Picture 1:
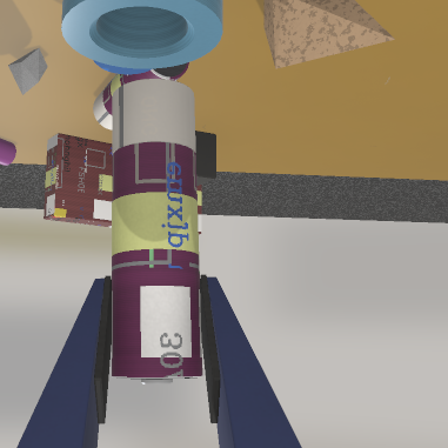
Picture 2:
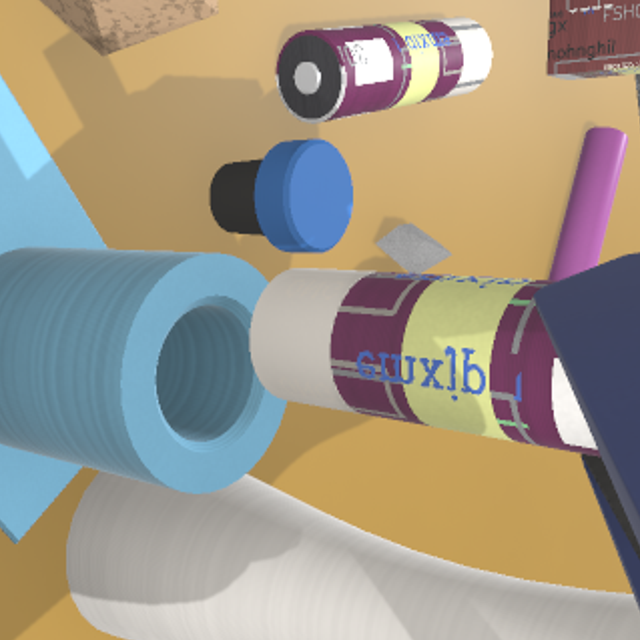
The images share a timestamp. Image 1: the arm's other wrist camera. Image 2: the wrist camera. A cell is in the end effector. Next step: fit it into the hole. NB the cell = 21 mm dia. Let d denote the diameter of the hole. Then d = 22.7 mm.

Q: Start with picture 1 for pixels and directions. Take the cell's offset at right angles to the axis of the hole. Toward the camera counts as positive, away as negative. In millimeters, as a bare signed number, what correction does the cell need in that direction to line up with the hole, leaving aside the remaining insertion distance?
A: 8.4
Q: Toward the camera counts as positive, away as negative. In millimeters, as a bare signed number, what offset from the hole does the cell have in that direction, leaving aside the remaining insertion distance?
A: -8.4
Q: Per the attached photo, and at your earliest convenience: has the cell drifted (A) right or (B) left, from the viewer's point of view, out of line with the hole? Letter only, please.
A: A
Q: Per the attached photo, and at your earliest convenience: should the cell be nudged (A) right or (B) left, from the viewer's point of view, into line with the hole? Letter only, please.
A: B
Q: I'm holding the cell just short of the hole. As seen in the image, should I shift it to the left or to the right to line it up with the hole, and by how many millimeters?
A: To the left, 3.1 mm
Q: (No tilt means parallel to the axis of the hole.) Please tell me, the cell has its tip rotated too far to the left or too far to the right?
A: Too far to the left.
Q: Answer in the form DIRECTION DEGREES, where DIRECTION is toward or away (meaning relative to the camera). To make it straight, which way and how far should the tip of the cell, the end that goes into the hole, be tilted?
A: toward 3
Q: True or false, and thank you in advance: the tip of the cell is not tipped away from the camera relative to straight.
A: False
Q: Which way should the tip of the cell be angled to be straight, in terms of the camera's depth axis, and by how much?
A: Toward the camera, 3°
